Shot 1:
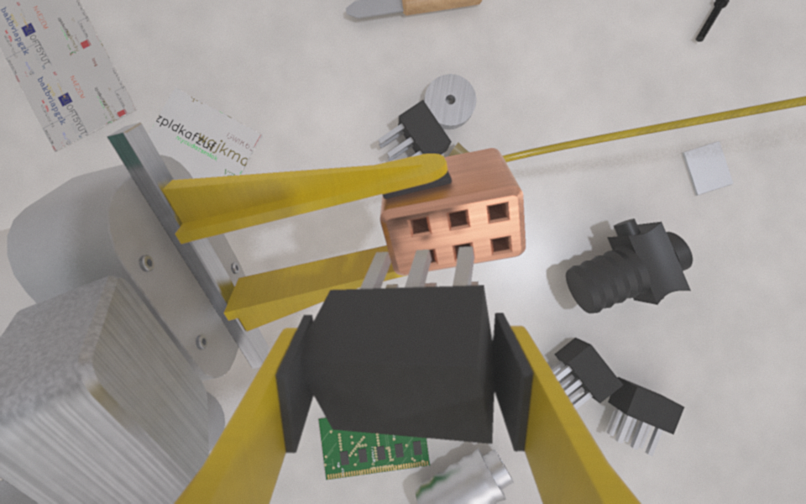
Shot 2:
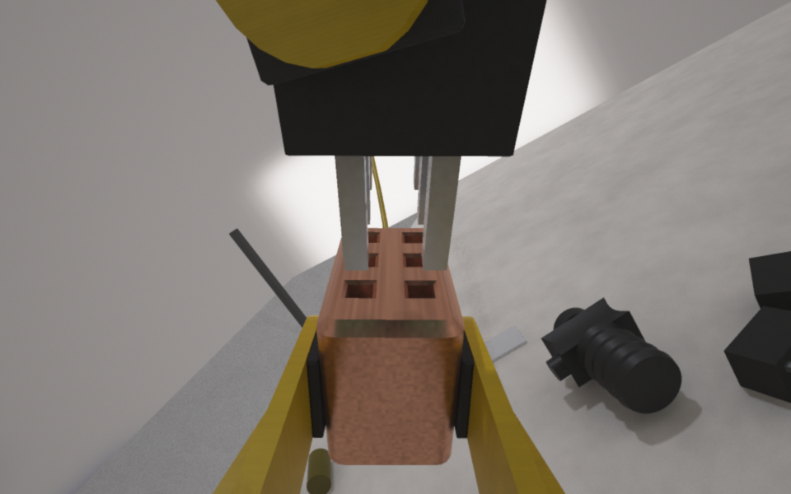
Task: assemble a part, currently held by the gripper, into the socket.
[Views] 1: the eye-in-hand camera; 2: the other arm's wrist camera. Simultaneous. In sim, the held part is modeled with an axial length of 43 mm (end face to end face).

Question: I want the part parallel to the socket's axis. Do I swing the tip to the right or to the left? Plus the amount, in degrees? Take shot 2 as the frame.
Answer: 0 deg
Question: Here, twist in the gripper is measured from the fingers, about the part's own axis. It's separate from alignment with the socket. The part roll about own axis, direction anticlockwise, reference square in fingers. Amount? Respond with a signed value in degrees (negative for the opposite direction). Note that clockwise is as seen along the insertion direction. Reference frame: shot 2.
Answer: 13
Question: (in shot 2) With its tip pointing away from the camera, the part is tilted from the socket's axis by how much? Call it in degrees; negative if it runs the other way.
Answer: 13
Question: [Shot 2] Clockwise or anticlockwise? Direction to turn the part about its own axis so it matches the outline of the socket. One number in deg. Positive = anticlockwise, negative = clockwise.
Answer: -1
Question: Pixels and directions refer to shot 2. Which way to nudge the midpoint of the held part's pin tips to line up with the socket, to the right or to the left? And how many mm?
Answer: left, 0.6 mm
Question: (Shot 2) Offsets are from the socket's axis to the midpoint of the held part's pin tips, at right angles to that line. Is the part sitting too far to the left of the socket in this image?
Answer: No
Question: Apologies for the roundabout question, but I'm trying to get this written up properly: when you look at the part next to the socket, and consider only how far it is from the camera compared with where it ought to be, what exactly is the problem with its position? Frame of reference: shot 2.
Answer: It's too close to the camera
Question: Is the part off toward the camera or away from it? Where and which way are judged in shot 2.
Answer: toward
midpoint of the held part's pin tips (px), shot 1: (428, 271)
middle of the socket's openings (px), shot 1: (461, 236)
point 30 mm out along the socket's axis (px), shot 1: (475, 300)
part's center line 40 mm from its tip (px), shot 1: (396, 391)
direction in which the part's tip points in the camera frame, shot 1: [0.22, -0.58, 0.78]
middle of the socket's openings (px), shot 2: (390, 259)
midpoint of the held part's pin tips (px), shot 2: (394, 219)
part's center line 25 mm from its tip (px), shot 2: (396, 72)
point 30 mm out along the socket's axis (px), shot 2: (391, 119)
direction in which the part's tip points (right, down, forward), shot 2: [-0.01, 0.79, 0.61]
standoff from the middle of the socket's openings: 14.3 mm
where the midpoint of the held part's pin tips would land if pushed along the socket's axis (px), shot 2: (393, 287)
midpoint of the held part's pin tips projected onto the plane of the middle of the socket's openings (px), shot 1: (425, 244)
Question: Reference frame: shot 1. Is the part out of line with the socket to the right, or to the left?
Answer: left
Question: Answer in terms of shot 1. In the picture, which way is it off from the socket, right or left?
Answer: left
